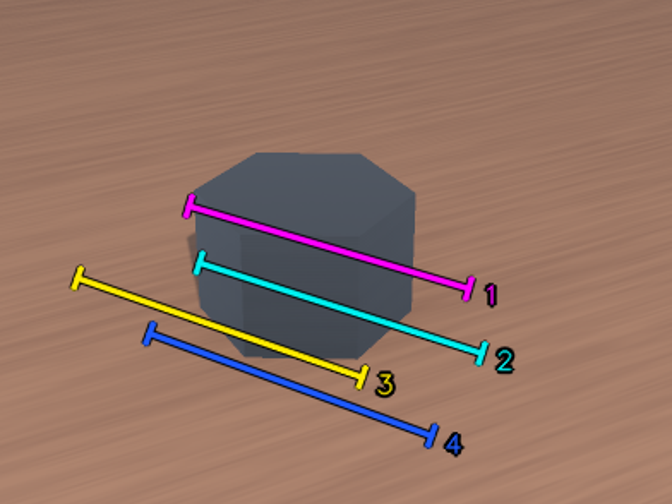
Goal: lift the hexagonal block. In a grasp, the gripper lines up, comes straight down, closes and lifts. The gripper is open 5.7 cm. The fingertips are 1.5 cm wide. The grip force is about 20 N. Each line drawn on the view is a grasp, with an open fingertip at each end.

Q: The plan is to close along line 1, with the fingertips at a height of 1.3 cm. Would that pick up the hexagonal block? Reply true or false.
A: true
